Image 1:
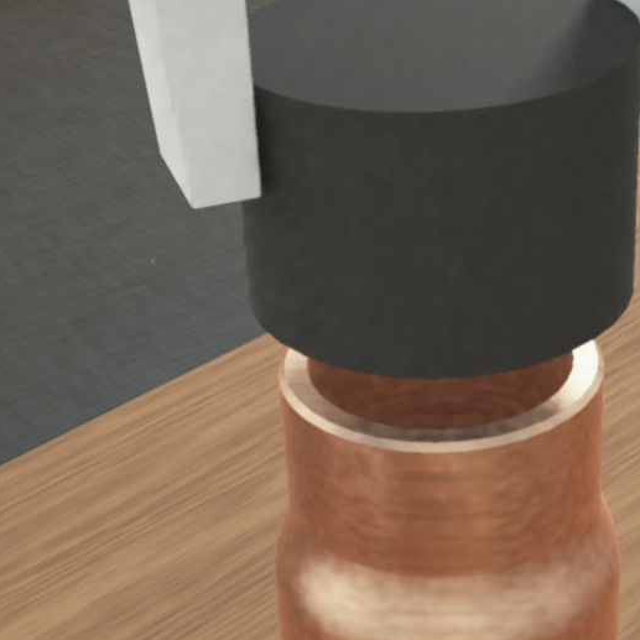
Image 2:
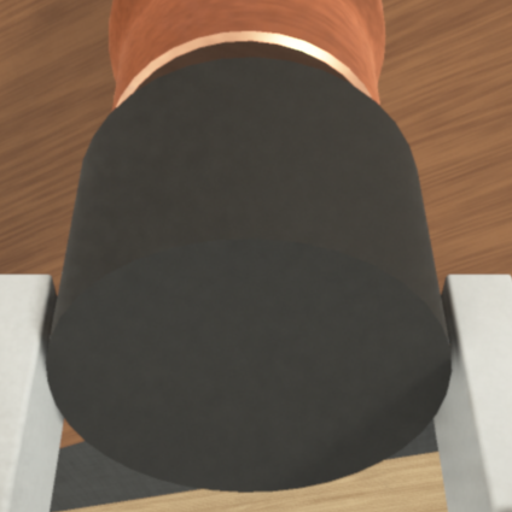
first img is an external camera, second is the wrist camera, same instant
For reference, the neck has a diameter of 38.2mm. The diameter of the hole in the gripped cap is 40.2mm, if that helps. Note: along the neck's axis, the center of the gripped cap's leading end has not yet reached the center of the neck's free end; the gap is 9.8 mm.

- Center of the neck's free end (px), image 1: [439, 358]
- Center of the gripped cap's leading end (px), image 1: [439, 282]
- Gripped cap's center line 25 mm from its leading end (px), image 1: [433, 75]
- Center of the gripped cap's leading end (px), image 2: [248, 210]
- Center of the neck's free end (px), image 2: [246, 164]
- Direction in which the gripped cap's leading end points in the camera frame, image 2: [0.00, -0.79, 0.61]
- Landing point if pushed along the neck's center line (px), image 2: [248, 162]
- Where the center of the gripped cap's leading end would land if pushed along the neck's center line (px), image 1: [441, 356]
